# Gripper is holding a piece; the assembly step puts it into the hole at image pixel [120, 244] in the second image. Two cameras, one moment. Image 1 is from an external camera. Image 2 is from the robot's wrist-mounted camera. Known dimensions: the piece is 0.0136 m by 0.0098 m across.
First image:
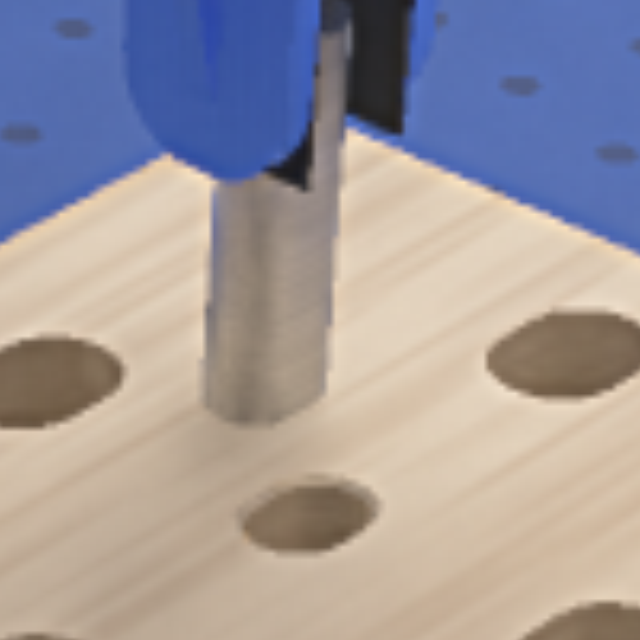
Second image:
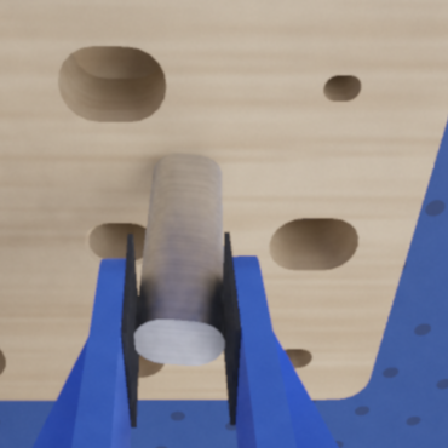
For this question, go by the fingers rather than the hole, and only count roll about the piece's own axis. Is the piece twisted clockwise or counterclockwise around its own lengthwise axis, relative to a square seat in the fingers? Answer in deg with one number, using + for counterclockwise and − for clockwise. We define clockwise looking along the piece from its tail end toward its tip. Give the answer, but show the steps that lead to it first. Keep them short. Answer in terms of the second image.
Across its tip, its midline runs from (153, 172) to (221, 179)
Square in the fingers, that would run from (153, 175) to (221, 176)
So it's rolled about 6° clockwise
Answer: -6
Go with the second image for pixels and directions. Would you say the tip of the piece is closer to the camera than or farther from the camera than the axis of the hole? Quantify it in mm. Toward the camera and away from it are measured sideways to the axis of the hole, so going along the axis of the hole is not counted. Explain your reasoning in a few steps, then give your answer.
The second image: tip at (187, 175), hole at (120, 244)
The first image: tip at (264, 389), hole at (308, 514)
Let g be the gap along the axis, d the offset away from the second image's camera, and s the offset to the right in the second image
s ≈ 13.2 mm
In the second image it looks -14.6 mm out along the axis: 0.59 g + 0.8 d - 0.06 s = -14.6
In the first image it looks 12.1 mm out along the axis: 0.84 g - 0.35 d + 0.41 s = 12.1
Solving: g = 0.6 mm, d = -17.7 mm
Answer: 17.7 mm closer
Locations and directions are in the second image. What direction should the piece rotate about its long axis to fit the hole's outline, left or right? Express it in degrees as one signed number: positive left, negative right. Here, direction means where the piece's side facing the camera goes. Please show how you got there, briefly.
Across its tip, its midline runs from (153, 172) to (221, 179)
Matched to the hole, that would run from (153, 174) to (221, 176)
So it's rolled about 4° right
Answer: 4
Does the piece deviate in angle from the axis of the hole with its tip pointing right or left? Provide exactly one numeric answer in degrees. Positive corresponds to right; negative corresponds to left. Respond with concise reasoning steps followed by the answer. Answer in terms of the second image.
Tip at (187, 175)
30 mm back along its center line: (182, 279)
If it were straight, that would be at (192, 271)
The difference has a component of 9.3 px left
At about 6.16 px/mm, that's 9.3 / 6.16 = 1.5 mm
Its tail end leans asin(1.5 / 30) = 3° that way, so its tip points right
Answer: 3
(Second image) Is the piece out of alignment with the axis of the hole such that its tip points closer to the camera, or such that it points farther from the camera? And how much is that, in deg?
4° closer
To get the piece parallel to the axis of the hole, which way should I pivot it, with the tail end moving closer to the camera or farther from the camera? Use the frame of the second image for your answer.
closer
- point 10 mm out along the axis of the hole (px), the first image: (312, 425)
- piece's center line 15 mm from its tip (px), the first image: (272, 265)
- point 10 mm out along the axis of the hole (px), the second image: (118, 273)
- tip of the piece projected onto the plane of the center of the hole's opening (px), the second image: (187, 174)
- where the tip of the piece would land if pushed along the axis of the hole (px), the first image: (263, 395)
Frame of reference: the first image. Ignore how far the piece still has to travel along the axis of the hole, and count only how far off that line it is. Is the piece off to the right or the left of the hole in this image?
The left
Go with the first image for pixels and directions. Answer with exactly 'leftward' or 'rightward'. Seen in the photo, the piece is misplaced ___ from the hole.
leftward
